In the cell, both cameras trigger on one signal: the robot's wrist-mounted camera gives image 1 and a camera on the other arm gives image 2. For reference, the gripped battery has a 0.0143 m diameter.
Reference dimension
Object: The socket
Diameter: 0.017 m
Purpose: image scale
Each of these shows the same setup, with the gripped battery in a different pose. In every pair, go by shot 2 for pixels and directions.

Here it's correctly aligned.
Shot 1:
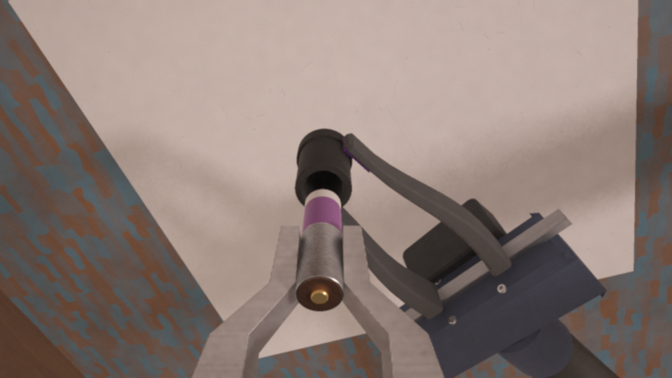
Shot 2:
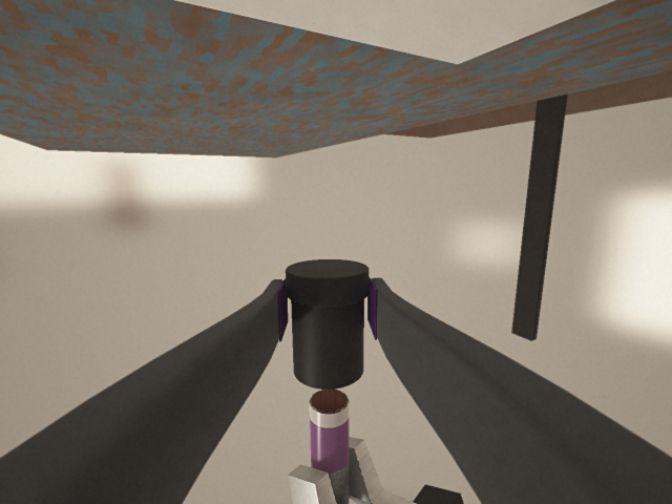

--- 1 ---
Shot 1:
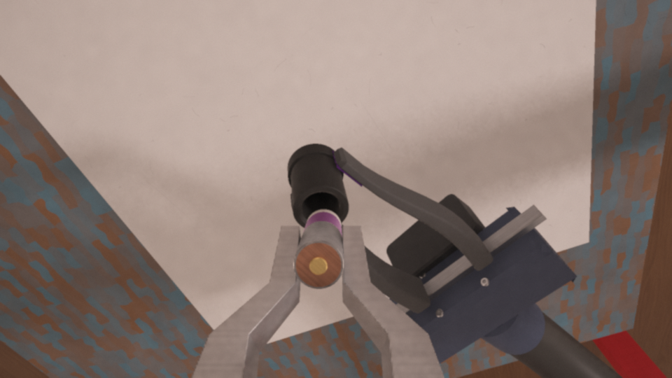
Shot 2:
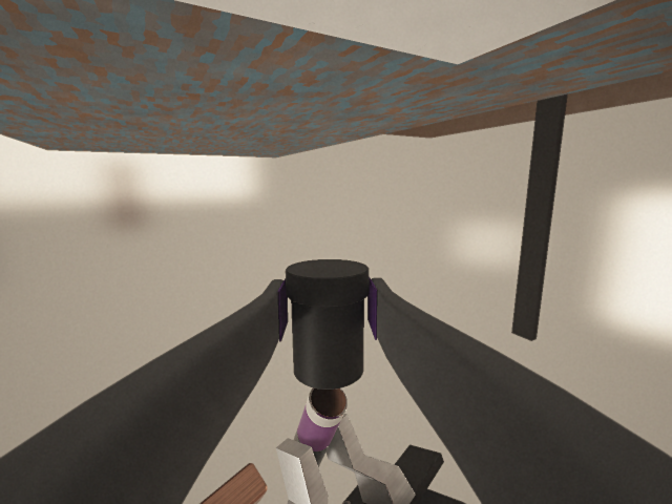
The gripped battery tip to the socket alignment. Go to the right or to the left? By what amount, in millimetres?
Right, 0.2 mm
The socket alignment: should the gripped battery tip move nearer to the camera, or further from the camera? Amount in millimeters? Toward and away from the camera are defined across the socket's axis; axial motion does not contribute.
Nearer, 0.2 mm
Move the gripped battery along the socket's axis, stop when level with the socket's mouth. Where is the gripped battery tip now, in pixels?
(328, 369)
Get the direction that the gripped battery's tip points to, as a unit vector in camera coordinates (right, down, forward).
[0.24, -0.81, -0.54]

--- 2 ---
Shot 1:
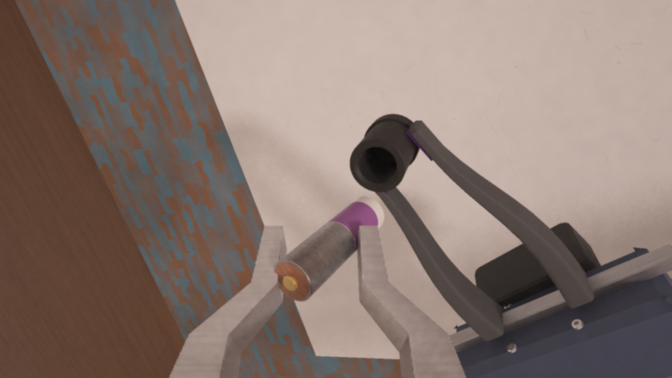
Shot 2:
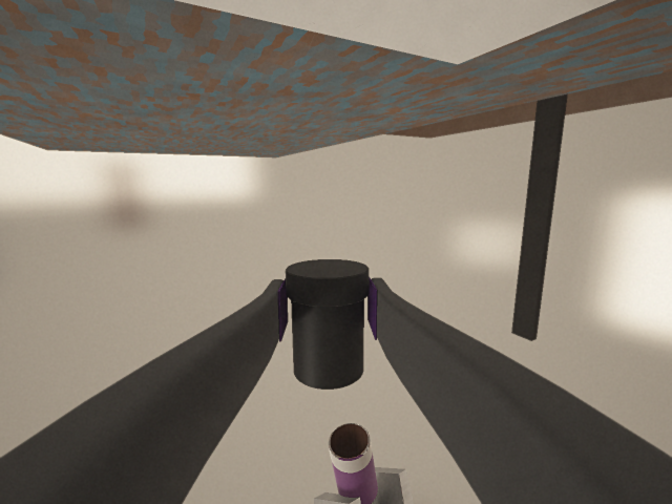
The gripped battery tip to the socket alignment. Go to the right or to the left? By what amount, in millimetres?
Left, 6.8 mm
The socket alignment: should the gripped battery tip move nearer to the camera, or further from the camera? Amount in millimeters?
Further, 9.2 mm
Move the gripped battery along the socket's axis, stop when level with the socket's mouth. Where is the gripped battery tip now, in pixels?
(348, 384)
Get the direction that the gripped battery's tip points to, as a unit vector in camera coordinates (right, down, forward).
[-0.15, -0.93, -0.34]

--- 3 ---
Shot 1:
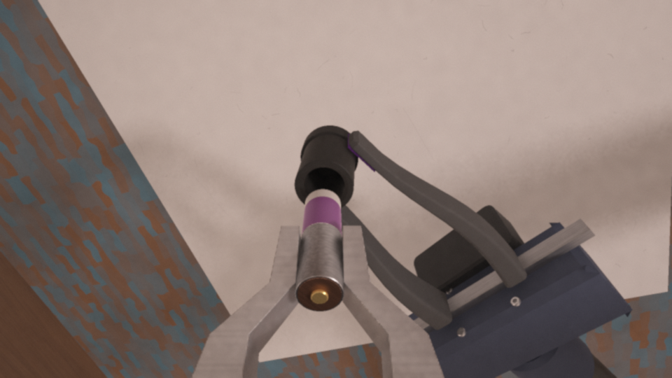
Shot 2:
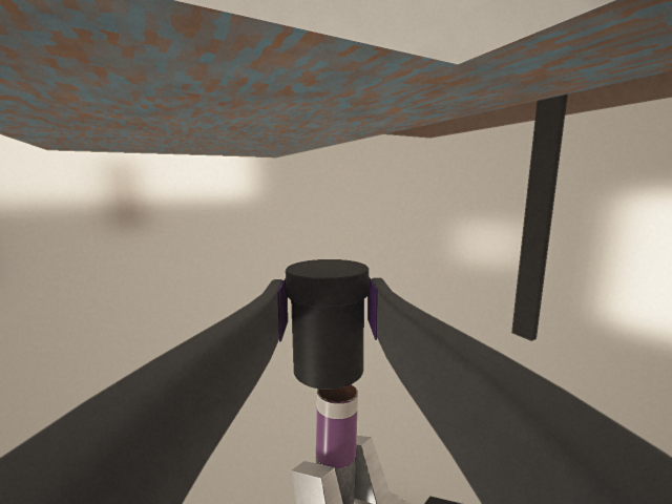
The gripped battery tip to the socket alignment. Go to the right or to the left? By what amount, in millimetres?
Left, 3.1 mm
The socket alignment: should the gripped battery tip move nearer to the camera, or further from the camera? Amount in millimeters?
Further, 3.1 mm
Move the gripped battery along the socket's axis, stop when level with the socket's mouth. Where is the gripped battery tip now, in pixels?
(337, 374)
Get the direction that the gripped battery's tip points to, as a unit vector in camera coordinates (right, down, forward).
[0.03, -0.99, -0.12]

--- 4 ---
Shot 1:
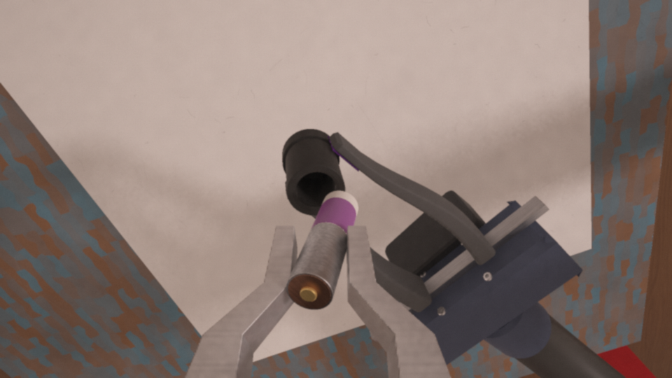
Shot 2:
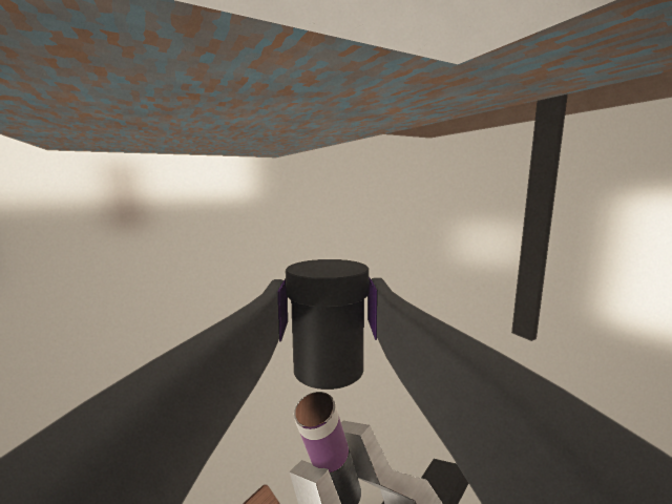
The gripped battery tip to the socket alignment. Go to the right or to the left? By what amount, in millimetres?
Right, 5.2 mm
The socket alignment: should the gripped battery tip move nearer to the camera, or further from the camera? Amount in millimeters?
Further, 7.5 mm
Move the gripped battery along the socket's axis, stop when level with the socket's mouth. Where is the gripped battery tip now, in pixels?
(313, 382)
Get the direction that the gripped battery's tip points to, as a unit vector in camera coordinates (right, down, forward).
[-0.21, -0.88, -0.42]
